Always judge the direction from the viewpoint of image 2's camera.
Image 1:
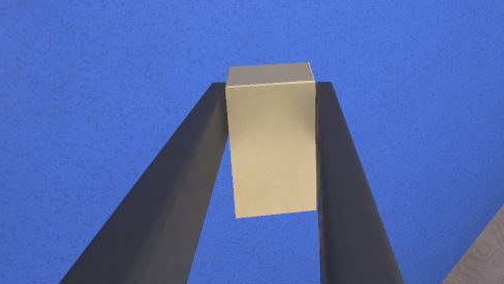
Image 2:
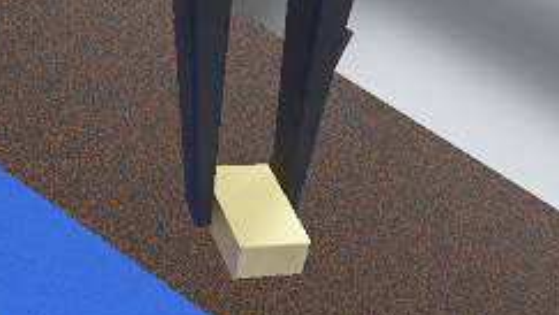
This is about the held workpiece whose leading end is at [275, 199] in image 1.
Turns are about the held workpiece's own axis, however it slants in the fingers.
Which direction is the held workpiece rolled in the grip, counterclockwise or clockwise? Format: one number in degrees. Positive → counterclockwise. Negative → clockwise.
-6.4
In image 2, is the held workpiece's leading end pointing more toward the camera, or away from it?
Toward
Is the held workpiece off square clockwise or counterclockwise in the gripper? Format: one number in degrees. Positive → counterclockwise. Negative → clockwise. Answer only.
-6.4
